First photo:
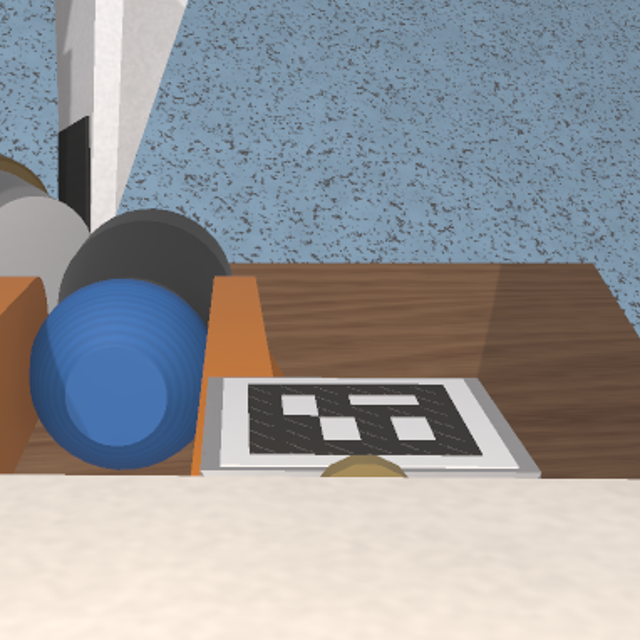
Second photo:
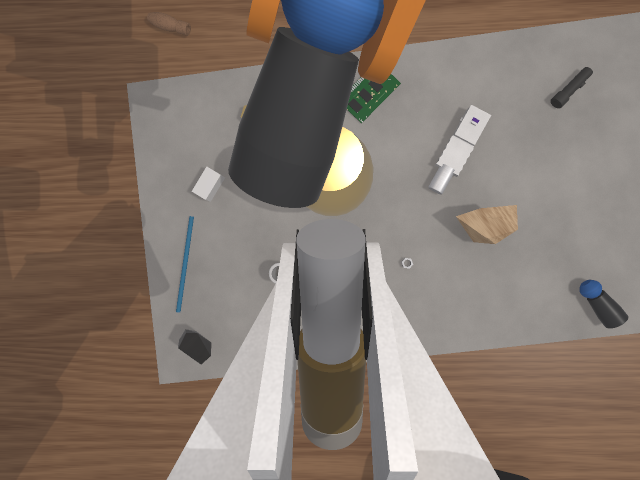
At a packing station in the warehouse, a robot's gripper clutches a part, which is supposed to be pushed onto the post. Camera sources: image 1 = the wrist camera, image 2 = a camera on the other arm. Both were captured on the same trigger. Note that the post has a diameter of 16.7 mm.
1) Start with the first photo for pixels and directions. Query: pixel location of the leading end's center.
(151, 289)
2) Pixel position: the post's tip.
(34, 256)
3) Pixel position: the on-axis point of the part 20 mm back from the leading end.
(138, 328)
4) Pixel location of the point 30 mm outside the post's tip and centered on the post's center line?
(84, 300)
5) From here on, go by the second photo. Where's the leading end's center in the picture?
(274, 181)
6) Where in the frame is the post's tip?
(330, 237)
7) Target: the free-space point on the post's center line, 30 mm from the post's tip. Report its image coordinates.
(330, 116)
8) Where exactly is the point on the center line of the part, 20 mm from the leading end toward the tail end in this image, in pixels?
(302, 96)
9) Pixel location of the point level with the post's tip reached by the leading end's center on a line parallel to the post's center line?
(279, 233)
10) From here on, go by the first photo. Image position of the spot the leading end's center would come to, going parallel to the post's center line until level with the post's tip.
(122, 269)
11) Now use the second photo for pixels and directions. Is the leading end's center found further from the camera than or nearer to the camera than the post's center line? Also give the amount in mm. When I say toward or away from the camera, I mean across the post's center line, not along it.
2.9 mm further
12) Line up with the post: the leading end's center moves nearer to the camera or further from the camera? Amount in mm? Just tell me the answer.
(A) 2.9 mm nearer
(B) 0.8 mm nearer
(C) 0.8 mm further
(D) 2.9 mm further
A
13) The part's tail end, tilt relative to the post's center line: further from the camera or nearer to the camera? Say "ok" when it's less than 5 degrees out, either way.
ok
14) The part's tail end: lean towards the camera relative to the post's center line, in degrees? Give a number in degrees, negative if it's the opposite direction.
-0.5
